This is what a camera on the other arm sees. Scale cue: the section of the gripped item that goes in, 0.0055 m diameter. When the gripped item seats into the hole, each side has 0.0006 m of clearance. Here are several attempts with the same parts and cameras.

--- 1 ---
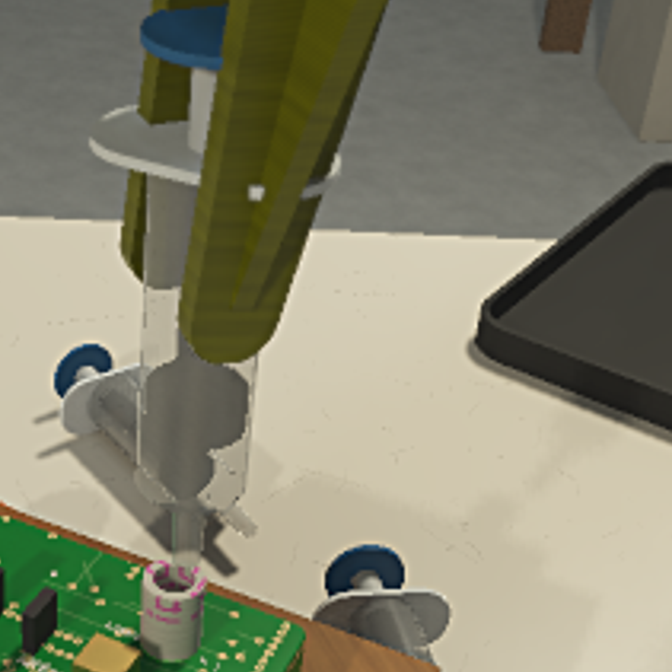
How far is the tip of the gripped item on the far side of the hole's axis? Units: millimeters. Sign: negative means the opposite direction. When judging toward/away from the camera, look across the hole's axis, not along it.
-4.2
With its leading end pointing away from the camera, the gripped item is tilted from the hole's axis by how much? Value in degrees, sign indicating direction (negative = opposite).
0
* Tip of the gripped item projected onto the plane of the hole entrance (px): (183, 597)

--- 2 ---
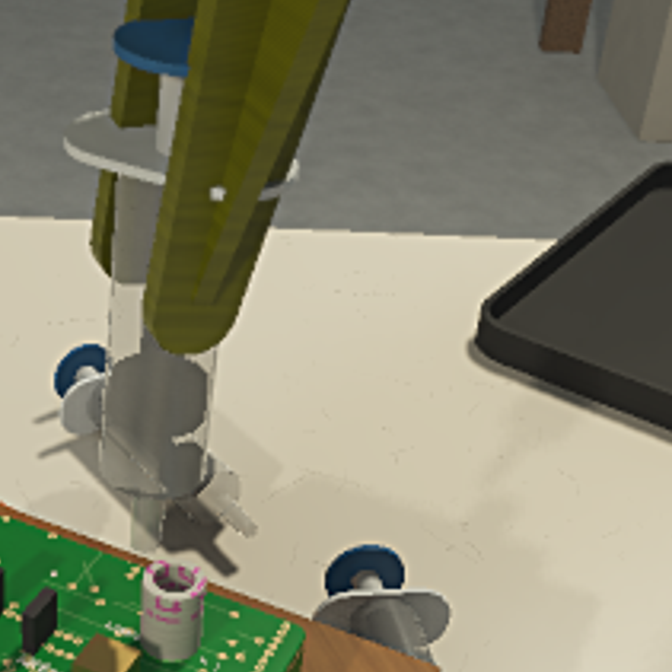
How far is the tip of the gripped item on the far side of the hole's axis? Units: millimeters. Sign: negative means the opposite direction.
+5.0
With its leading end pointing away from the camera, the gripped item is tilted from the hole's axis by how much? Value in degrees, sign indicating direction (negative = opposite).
-1
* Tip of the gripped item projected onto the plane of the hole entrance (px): (145, 556)

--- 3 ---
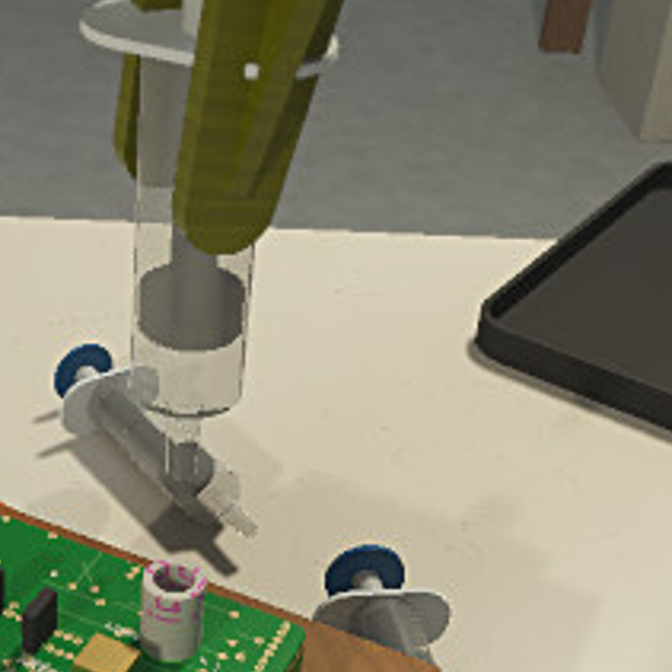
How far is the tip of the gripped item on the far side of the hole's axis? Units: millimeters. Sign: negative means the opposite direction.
0.0
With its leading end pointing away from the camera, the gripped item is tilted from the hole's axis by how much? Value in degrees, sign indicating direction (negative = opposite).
0
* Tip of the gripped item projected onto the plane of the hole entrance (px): (174, 578)

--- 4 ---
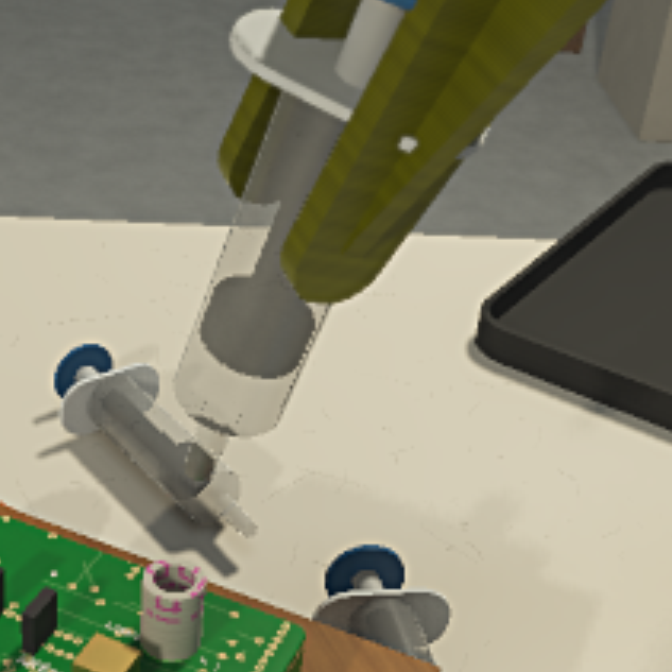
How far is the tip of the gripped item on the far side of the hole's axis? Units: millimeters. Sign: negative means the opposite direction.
-0.1
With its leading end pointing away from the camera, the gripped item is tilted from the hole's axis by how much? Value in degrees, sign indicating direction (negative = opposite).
+7
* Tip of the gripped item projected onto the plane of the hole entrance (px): (189, 580)

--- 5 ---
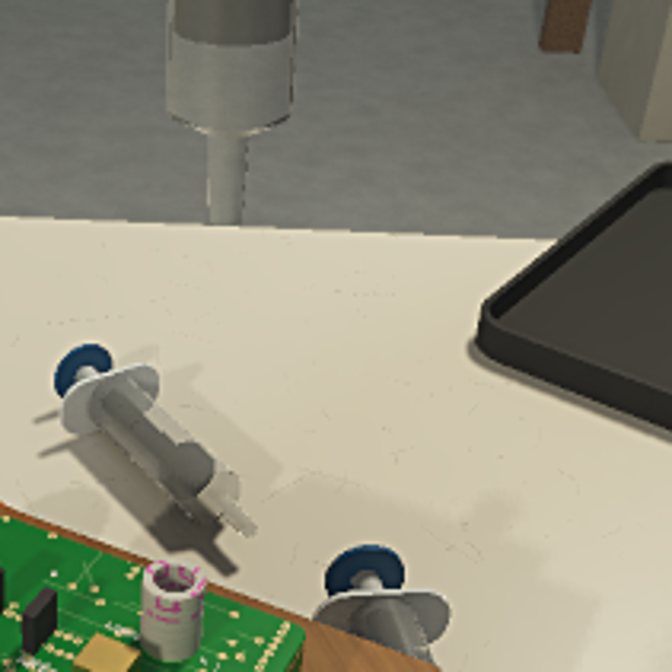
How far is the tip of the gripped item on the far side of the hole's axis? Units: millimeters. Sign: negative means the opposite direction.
+1.5
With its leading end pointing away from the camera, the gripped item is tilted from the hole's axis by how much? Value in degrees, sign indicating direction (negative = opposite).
-4
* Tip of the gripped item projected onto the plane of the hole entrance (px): (199, 574)

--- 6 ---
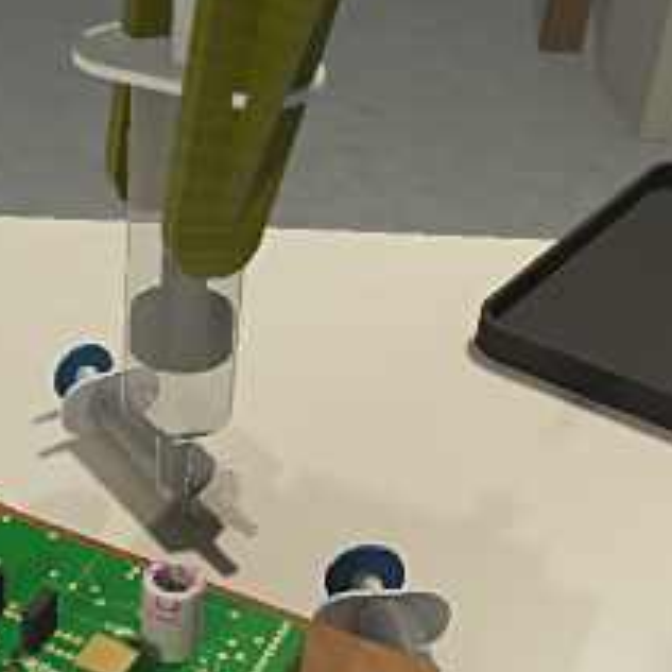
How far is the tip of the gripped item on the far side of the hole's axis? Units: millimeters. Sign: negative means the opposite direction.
+0.3
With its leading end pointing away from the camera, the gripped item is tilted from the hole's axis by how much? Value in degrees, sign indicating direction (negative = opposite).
0
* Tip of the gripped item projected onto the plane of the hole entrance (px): (166, 577)

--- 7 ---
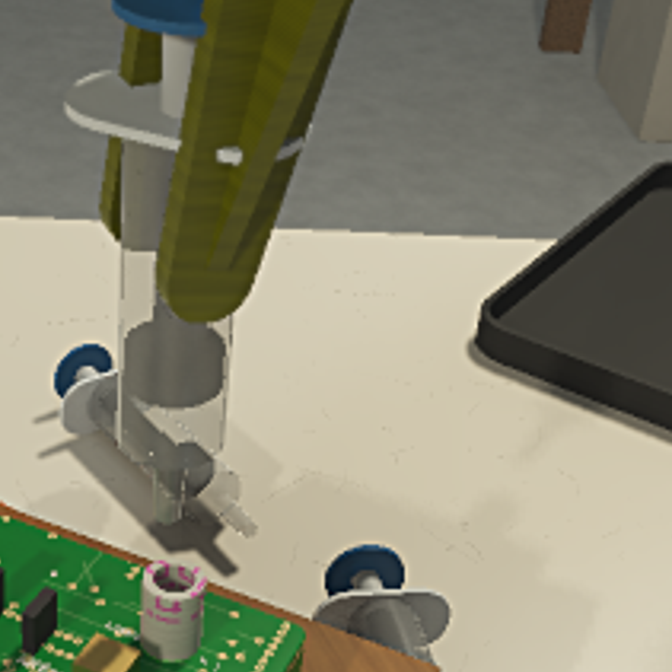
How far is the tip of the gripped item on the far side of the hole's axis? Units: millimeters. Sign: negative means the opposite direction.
+3.6
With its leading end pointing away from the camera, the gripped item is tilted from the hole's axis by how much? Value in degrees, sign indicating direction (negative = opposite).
+2
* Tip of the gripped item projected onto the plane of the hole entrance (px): (164, 563)

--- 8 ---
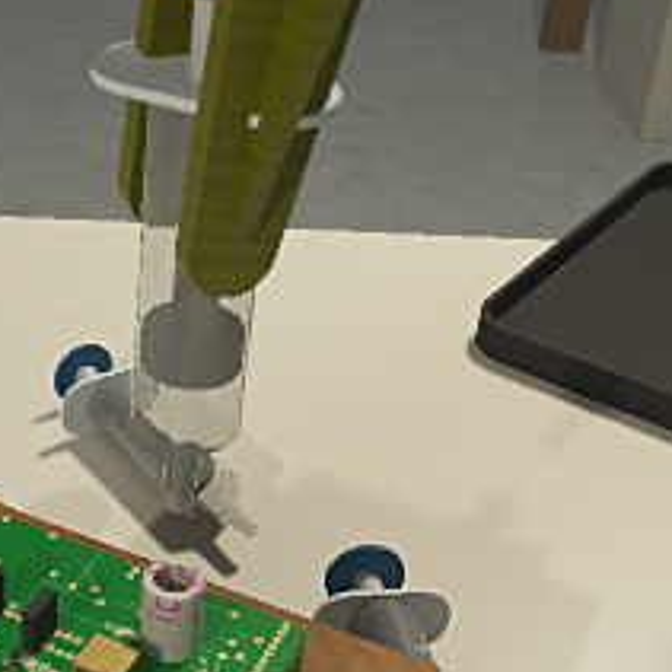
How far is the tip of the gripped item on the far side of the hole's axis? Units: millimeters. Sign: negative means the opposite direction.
-0.2
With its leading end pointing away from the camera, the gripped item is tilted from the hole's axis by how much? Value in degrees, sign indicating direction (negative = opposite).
0
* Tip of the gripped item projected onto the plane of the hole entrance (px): (173, 579)
